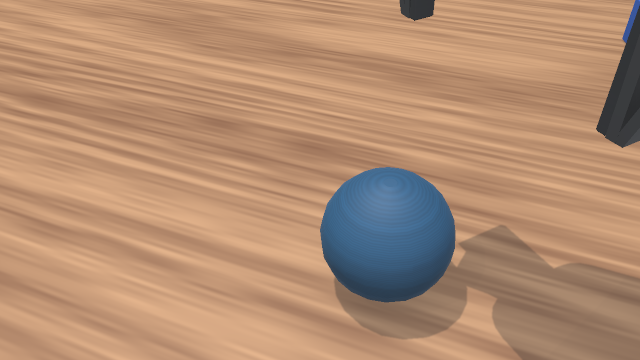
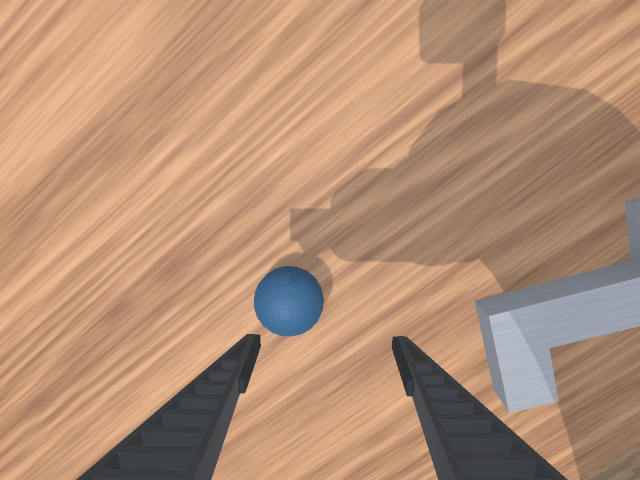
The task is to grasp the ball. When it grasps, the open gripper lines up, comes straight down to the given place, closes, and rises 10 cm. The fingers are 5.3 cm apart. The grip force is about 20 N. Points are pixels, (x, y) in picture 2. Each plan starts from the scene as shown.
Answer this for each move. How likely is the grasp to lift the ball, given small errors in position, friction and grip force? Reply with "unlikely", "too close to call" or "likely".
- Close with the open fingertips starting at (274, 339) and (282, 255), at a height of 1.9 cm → likely
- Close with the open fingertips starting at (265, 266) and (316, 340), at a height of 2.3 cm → likely
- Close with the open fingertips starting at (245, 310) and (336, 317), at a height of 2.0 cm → likely
